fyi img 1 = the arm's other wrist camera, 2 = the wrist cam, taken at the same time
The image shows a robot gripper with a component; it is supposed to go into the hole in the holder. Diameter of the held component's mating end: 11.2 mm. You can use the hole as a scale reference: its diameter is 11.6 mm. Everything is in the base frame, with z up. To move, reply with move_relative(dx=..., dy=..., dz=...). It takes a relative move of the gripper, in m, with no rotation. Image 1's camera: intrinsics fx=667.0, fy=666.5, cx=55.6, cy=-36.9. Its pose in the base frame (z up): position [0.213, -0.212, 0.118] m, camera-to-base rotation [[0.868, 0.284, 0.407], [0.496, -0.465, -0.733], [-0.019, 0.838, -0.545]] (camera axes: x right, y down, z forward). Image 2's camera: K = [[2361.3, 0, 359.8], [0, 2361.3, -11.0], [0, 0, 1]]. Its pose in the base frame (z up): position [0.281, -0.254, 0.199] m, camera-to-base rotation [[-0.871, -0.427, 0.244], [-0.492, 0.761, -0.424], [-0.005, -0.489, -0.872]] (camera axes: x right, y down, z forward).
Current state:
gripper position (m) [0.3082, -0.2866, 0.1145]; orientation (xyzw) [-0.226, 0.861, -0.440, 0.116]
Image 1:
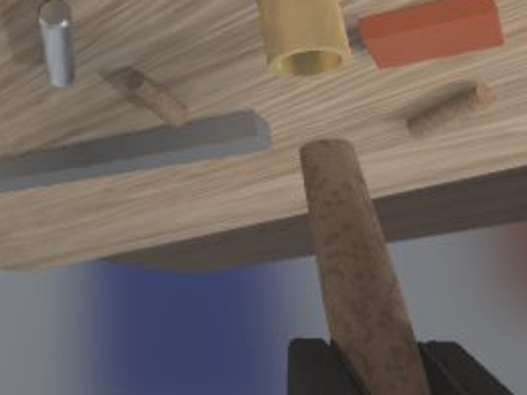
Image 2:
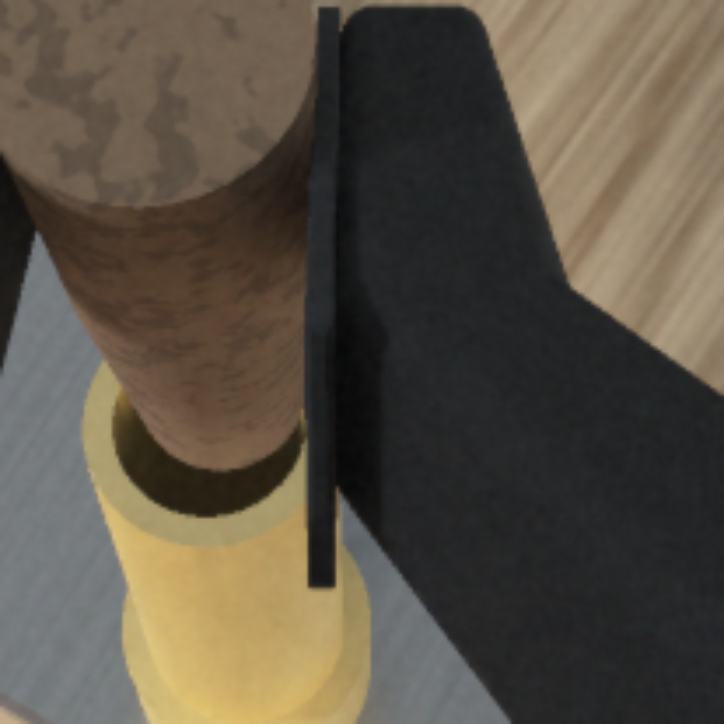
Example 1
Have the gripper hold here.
move_relative(dx=0.0000, dy=0.0000, dz=0.0000)
